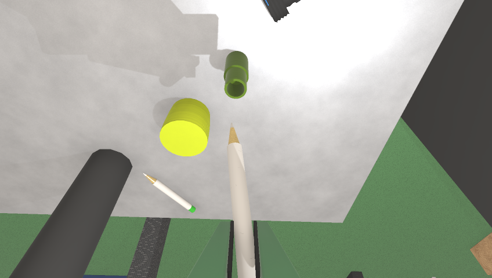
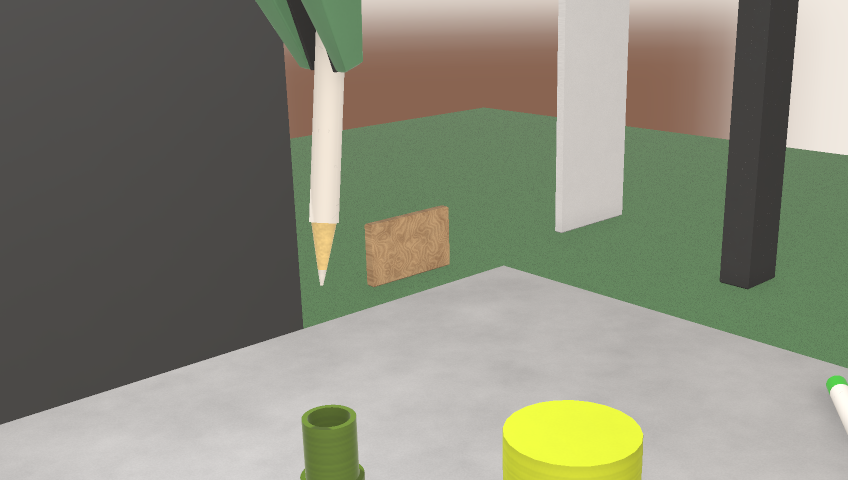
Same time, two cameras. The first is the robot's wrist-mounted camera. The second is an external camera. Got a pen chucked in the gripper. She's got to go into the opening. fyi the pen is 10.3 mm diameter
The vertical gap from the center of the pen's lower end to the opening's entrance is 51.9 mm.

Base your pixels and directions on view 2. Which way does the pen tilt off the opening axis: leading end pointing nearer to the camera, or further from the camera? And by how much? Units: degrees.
nearer, 12 degrees
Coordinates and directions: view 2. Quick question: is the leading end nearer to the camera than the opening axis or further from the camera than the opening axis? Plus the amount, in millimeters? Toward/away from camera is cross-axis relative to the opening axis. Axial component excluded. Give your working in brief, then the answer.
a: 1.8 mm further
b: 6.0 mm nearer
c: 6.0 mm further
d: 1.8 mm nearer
View 2: leading end at [321, 285], opening at [328, 417]
View 1: leading end at [231, 123], opening at [235, 89]
Let g be the gap along the axis, d the offset away from view 2's camera, and s the offset to the right in view 2
s ≈ 0.4 mm
In view 2 it looks 45.6 mm out along the axis: 0.89 g + 0.45 d = 45.6
In view 1 it looks -1.7 mm across the axis (right is positive): 0.84 d - 0.55 s = -1.7
Solving: g = 52.1 mm, d = -1.8 mm
So: d
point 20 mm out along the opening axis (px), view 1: [235, 100]
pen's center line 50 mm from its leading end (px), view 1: [238, 183]
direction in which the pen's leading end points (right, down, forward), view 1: [-0.11, -0.78, 0.62]
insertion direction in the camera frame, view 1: [0.00, -0.64, 0.77]
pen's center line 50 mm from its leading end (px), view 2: [326, 142]
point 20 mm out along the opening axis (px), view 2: [325, 367]
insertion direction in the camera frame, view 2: [0.02, 0.96, 0.29]
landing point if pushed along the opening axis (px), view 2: [330, 419]
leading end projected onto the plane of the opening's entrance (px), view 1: [233, 88]
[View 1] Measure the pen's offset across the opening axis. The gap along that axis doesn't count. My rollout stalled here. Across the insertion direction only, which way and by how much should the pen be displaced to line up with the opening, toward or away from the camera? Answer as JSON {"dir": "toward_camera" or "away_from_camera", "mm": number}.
{"dir": "away_from_camera", "mm": 0.6}
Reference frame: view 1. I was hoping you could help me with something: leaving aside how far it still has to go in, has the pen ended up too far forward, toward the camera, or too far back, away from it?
forward
